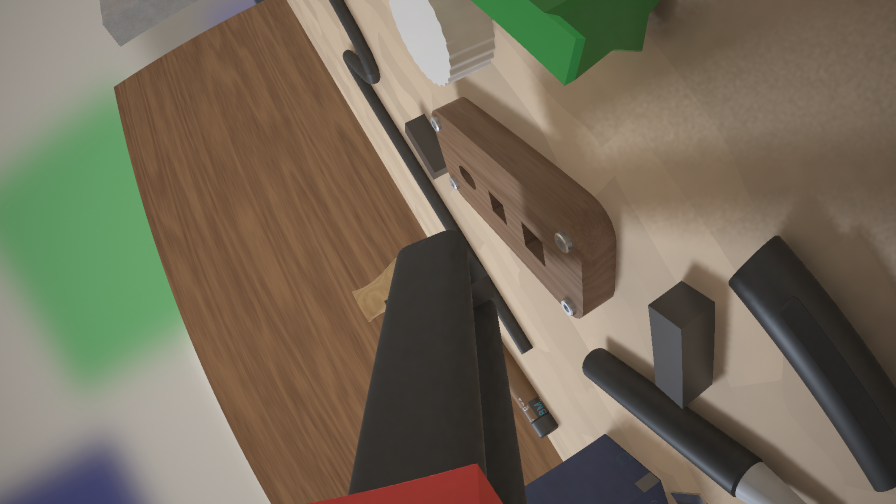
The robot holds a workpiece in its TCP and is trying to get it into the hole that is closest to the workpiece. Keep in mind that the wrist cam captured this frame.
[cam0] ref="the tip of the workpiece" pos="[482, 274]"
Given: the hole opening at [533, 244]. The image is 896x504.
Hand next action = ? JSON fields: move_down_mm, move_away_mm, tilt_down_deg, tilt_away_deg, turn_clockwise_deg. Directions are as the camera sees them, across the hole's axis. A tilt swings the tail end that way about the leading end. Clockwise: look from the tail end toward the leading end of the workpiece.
{"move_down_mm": -0.2, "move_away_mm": -0.2, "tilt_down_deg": 0, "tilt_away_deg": 0, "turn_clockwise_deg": 0}
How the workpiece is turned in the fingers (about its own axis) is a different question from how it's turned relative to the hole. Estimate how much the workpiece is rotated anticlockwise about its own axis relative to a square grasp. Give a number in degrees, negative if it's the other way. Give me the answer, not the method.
-24
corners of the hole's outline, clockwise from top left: [520, 221], [542, 242], [545, 267], [525, 245]
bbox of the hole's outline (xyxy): [520, 221, 545, 267]
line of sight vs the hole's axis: 72 degrees
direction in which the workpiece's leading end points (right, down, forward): [0.86, -0.48, 0.15]
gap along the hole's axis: 16.0 mm
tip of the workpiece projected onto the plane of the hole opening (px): [533, 244]
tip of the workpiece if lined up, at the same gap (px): [482, 273]
